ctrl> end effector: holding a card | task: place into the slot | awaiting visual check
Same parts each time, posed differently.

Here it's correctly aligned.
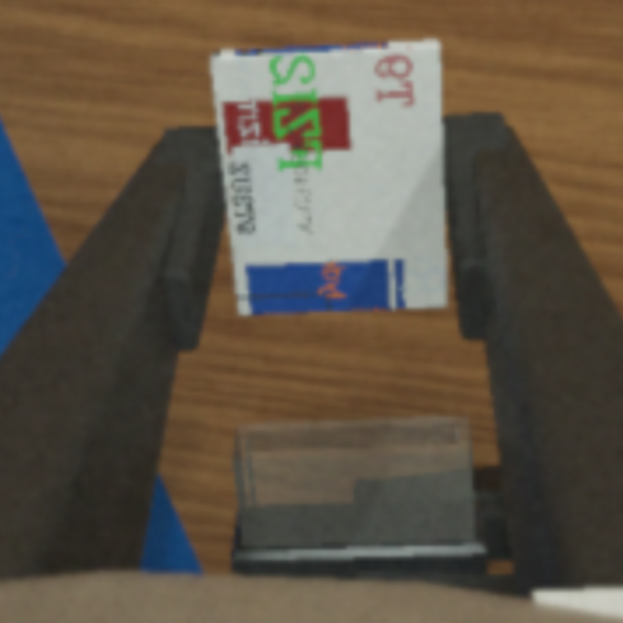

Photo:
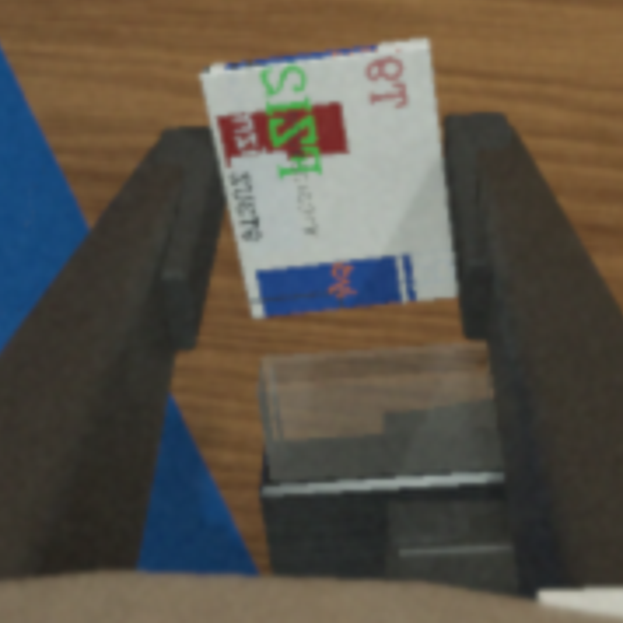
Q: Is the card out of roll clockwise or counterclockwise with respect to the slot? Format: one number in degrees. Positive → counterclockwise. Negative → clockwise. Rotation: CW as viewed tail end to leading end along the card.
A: 0
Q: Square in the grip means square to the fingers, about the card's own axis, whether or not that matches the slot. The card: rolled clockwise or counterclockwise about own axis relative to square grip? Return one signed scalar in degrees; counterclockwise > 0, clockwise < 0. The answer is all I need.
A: 0
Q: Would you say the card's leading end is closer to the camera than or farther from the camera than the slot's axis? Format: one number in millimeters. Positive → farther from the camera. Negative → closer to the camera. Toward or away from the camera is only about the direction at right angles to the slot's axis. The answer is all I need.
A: 1
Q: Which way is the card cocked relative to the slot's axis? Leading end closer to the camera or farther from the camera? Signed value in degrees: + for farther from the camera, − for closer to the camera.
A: 2
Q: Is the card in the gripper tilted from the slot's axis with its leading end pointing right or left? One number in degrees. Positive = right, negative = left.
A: 3

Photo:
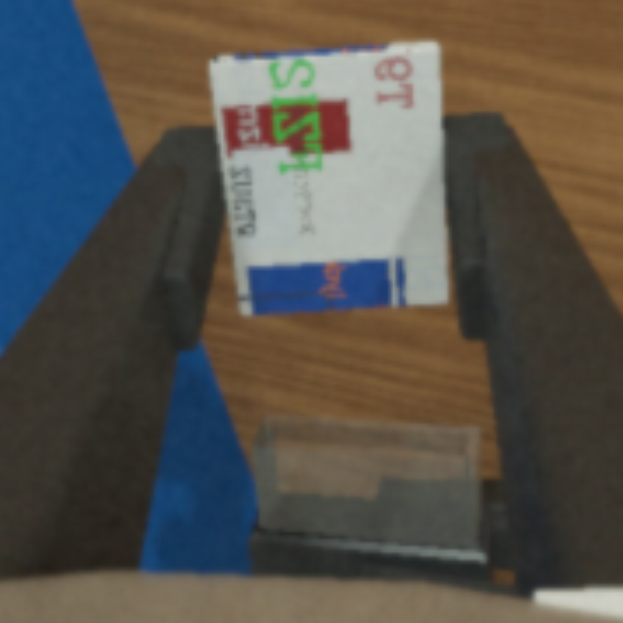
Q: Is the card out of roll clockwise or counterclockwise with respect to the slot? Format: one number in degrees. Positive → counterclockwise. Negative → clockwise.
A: 11
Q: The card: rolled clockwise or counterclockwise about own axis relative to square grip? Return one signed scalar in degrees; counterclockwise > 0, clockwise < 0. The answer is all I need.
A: 1
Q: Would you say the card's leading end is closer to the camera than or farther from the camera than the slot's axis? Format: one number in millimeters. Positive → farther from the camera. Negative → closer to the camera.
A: -6
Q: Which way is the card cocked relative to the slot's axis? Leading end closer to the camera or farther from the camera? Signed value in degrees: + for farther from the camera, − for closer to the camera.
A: 2
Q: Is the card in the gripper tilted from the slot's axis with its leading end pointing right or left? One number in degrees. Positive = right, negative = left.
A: 1
